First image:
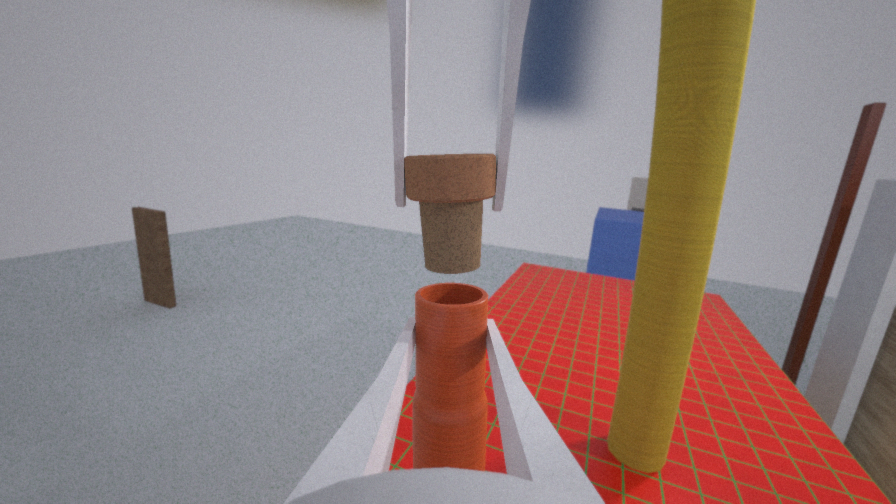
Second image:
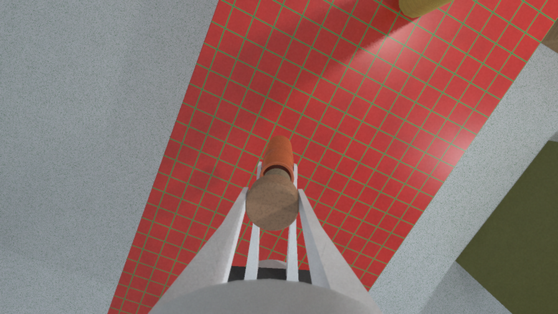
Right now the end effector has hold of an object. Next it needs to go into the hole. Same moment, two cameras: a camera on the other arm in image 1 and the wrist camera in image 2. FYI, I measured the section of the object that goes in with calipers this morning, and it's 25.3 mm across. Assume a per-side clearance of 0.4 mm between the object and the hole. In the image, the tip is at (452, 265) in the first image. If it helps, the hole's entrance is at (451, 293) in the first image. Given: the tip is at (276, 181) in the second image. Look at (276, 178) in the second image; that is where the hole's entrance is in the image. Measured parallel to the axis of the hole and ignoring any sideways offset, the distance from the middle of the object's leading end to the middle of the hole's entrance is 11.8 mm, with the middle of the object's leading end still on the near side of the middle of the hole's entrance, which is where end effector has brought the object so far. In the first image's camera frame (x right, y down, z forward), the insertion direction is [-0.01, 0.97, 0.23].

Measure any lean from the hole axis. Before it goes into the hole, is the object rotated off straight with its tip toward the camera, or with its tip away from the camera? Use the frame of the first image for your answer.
It's rotated with its tip away from the camera.

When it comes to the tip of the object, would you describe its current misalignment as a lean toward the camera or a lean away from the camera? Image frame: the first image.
Away

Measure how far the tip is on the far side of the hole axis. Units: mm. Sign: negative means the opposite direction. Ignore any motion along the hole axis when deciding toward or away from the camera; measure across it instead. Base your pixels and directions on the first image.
1.9

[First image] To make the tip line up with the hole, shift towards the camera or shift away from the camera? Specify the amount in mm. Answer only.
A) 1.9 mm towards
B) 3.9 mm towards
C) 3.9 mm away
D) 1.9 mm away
A
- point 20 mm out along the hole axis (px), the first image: (452, 246)
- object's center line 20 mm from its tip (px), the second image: (274, 191)
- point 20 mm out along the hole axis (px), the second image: (275, 187)
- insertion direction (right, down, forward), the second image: [0.02, -0.25, 0.97]
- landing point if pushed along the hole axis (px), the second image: (277, 176)
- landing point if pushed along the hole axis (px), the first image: (452, 291)
